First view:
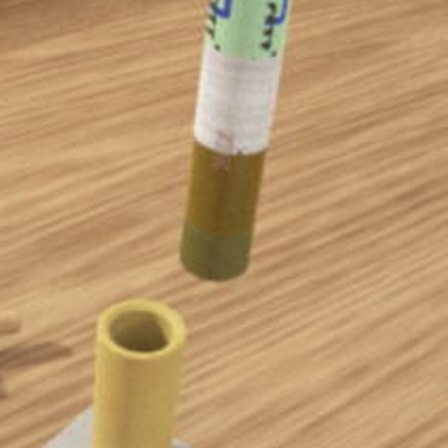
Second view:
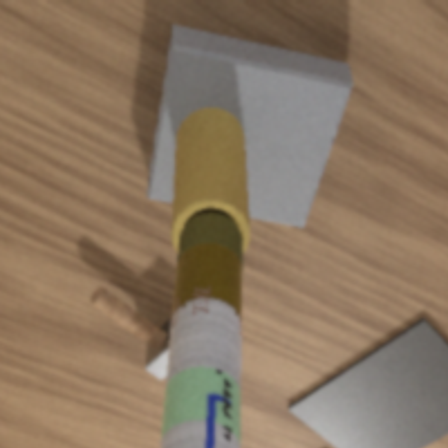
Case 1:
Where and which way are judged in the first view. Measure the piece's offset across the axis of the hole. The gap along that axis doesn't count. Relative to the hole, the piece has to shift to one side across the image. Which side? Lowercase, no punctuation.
left
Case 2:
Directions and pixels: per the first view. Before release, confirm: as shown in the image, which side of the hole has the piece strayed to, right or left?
Right
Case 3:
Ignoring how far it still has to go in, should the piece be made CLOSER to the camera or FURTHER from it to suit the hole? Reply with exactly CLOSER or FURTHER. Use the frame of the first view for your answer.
FURTHER
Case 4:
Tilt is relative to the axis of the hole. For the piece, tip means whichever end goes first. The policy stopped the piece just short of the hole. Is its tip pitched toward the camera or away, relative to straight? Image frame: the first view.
Its tip is pitched toward the camera.
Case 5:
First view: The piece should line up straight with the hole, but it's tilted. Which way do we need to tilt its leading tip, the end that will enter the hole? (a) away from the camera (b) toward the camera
a
